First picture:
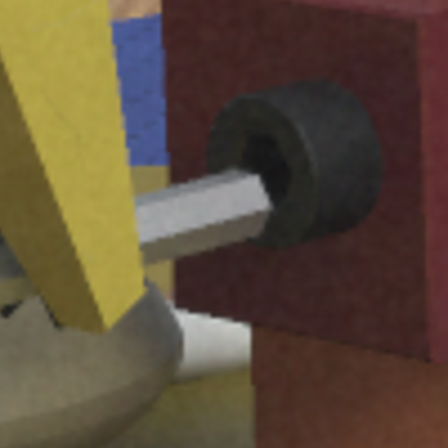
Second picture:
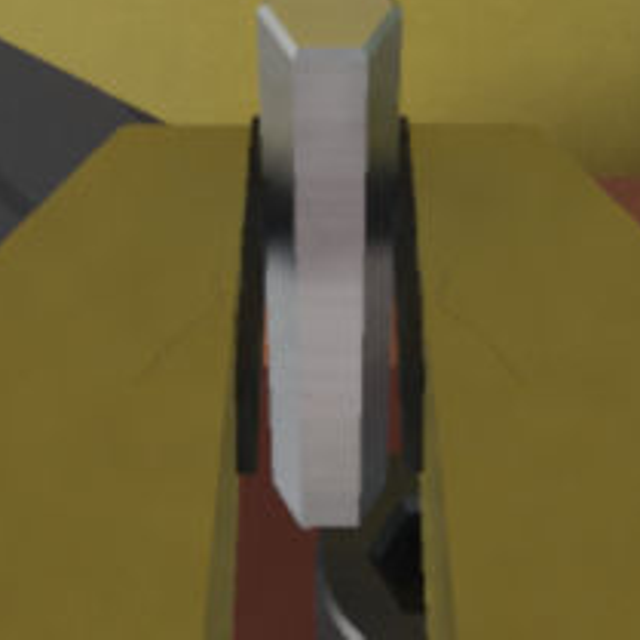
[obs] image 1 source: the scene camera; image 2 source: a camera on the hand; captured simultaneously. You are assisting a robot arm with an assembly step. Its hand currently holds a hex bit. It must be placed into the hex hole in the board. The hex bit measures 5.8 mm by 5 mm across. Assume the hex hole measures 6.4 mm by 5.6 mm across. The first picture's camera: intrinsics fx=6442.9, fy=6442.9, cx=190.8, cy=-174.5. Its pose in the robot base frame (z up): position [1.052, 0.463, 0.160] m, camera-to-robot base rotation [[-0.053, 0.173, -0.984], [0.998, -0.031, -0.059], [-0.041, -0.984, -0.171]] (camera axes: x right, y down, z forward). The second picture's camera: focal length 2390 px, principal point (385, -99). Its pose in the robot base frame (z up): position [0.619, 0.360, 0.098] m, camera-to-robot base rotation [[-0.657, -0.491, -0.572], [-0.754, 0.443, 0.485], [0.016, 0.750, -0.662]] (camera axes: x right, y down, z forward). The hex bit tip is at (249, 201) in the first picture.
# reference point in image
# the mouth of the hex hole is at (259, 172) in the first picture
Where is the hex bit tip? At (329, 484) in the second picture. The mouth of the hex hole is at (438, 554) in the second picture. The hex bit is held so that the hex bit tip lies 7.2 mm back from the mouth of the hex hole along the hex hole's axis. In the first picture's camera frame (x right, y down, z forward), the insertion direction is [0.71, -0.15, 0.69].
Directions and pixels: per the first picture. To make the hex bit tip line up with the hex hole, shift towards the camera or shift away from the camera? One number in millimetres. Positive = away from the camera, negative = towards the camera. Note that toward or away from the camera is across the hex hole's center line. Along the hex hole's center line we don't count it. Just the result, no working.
5
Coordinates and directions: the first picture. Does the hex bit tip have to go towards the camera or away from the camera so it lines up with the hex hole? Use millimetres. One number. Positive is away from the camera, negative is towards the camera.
5
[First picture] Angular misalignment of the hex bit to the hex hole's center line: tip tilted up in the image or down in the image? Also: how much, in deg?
0 deg
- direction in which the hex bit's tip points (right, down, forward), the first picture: [0.71, -0.15, 0.69]
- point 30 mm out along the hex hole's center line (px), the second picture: (461, 244)
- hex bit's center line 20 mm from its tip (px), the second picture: (329, 273)
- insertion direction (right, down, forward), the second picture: [-0.02, 0.66, 0.75]
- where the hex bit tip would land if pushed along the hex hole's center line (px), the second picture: (329, 549)
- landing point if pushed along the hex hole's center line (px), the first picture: (310, 185)
